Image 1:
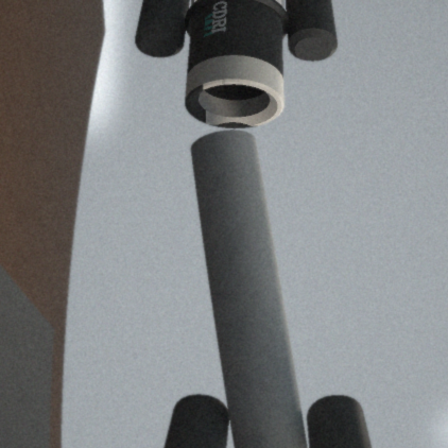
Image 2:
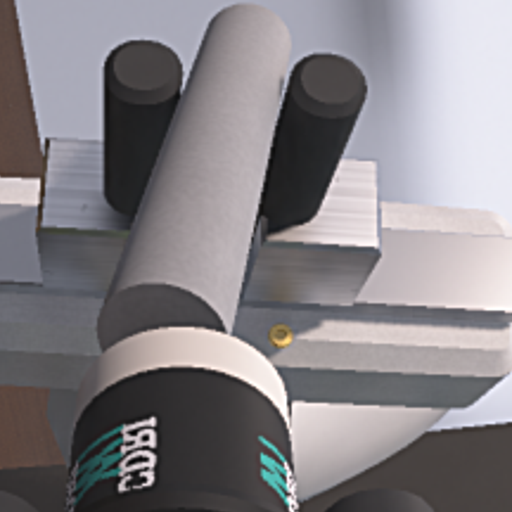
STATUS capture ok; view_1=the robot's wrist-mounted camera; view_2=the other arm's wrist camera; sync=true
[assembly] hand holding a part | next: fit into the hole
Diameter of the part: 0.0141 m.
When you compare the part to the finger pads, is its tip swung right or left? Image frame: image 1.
Left

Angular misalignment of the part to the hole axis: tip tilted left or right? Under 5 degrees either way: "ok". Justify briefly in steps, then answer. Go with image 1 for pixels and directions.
Tip at (223, 145)
50 mm back along its center line: (260, 382)
If it were straight, that would be at (218, 385)
The difference has a component of 42.2 px right
At about 5.17 px/mm, that's 42.2 / 5.17 = 8.2 mm
Its rear end leans asin(8.2 / 50) = 9° that way, so its tip points left
Answer: Left

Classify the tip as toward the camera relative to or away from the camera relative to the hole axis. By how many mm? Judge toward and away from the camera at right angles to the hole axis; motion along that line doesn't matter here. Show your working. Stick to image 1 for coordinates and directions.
Image 1: tip at (223, 145), hole at (234, 107)
Image 2: tip at (161, 337), hole at (181, 407)
Let g be the gap along the axis, d the offset away from image 1's camera, and s the offset to the right in image 1
s ≈ -2.0 mm
In image 1 it looks 8.3 mm out along the axis: 0.87 g + 0.5 d + 0.01 s = 8.3
In image 2 it looks 7.3 mm out along the axis: 0.66 g + 0.75 d + 0.01 s = 7.3
Solving: g = 8.0 mm, d = 2.7 mm
Answer: 2.7 mm away

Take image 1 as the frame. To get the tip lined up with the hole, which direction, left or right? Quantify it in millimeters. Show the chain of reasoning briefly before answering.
Tip at (223, 145), hole at (234, 107)
Gap along the axis ≈ 8.1 mm
Pushed straight in, it lands at (224, 112)
Its miss has a component of 9.4 px left
Scale that way ≈ 4.63 px/mm
Offset = 9.4 / 4.63 = 2.0 mm
Answer: 2.0 mm right
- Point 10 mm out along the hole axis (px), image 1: (232, 148)
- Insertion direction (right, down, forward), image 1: [0.01, -0.99, 0.15]
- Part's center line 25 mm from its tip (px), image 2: (198, 213)
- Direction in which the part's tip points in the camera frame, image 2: [-0.16, 0.57, -0.80]
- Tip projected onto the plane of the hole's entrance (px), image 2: (160, 388)

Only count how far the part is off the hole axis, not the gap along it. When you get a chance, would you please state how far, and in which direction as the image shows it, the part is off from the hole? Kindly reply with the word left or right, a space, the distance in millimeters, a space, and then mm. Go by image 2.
left 2.1 mm

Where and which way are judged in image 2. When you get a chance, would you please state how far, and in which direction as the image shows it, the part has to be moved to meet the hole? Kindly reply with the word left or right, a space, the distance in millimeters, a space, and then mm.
right 2.1 mm
